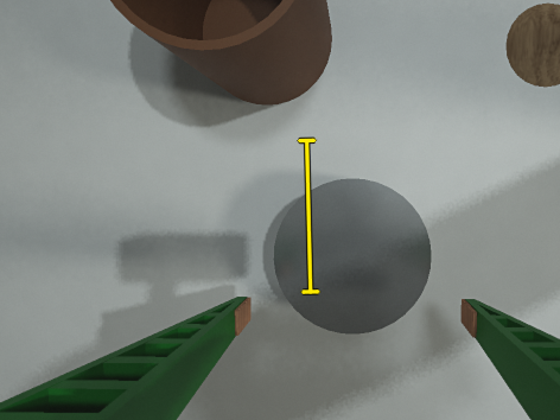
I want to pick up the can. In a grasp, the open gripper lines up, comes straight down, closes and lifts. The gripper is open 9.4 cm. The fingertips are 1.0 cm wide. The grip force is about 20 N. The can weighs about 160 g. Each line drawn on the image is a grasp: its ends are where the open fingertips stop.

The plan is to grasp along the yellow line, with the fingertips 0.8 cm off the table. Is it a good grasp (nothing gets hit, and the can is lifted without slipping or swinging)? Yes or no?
No
